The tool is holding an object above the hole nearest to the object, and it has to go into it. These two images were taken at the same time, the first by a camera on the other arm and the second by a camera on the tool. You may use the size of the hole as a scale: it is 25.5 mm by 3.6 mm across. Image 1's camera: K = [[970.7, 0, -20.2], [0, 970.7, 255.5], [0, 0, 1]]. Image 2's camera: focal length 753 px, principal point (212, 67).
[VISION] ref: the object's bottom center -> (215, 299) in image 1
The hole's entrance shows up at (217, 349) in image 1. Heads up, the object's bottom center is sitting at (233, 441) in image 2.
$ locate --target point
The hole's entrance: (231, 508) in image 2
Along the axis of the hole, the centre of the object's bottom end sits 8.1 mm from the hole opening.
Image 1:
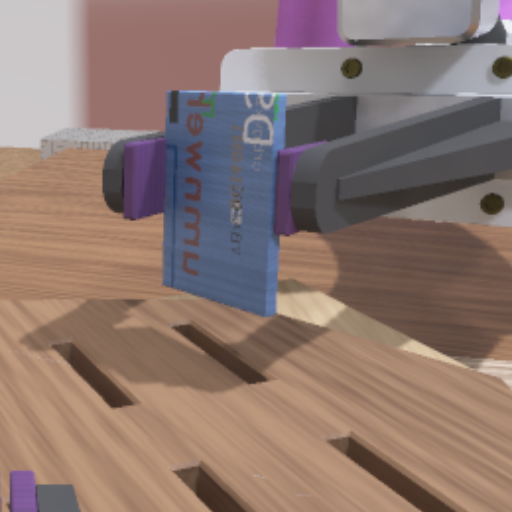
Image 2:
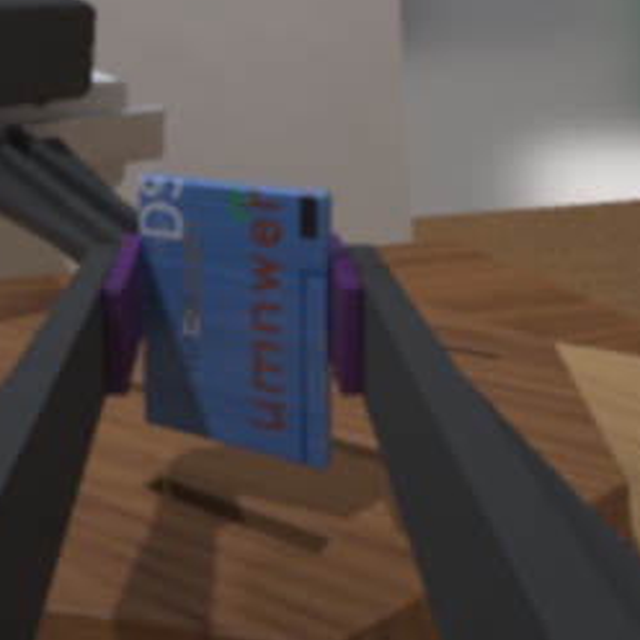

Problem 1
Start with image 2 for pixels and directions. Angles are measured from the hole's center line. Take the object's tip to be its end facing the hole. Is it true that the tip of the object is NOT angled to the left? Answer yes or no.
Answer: no
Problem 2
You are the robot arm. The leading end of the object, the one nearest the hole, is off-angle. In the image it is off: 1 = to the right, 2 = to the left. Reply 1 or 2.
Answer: 2
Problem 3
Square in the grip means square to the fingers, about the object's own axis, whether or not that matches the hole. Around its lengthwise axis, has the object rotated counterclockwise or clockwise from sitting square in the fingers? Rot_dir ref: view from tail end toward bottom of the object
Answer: Clockwise
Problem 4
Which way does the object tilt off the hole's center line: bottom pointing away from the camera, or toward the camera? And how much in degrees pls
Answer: 5.6° away
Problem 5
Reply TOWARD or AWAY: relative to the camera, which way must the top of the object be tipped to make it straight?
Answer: AWAY
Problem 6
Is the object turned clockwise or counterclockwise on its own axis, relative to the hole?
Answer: Counterclockwise
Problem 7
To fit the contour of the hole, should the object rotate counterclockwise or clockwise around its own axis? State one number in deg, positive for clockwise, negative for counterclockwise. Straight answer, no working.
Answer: 11.4
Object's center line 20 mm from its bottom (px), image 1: (219, 171)
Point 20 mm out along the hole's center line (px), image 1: (221, 227)
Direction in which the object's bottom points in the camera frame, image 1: [0.01, 0.98, 0.20]
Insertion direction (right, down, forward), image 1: [0.05, 0.95, 0.29]
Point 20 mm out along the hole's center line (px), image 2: (223, 344)
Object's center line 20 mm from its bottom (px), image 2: (231, 282)
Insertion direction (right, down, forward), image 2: [0.05, 1.00, -0.01]
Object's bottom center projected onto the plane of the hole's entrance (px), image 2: (237, 508)
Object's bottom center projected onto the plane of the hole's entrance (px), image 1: (213, 348)
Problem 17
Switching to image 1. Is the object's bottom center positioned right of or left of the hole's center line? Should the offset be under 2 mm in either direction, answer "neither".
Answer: neither
